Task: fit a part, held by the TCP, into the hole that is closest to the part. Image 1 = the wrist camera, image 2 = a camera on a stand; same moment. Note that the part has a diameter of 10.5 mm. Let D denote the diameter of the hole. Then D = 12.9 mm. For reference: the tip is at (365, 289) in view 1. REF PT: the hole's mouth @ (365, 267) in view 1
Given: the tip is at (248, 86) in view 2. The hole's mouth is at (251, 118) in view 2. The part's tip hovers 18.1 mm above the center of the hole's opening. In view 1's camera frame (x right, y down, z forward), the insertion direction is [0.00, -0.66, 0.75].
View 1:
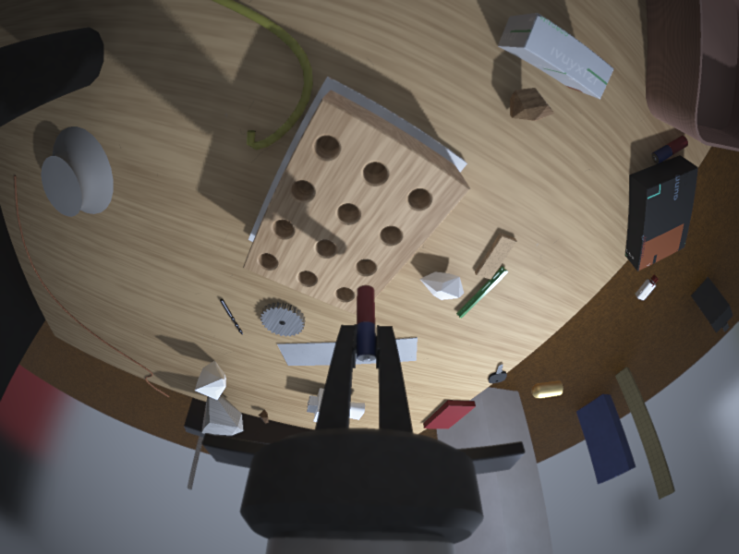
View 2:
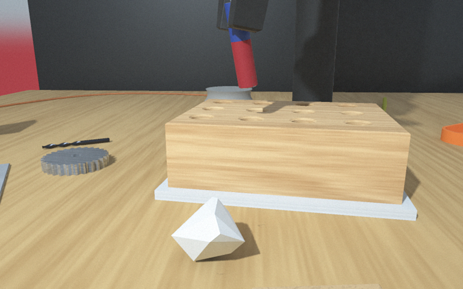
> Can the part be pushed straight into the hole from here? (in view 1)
No. Swing the part's tail end 11° toward the viewer, pivoting on its tip. Shift the part 2.0 mm toward the viewer. Then push it straight in.
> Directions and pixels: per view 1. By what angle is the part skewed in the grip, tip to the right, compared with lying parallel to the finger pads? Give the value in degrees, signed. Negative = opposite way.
-2
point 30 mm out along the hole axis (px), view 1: (365, 301)
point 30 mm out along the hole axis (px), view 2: (251, 64)
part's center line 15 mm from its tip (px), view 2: (243, 58)
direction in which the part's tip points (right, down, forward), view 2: [0.18, 0.93, 0.34]
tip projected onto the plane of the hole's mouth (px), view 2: (247, 118)
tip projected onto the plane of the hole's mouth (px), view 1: (365, 270)
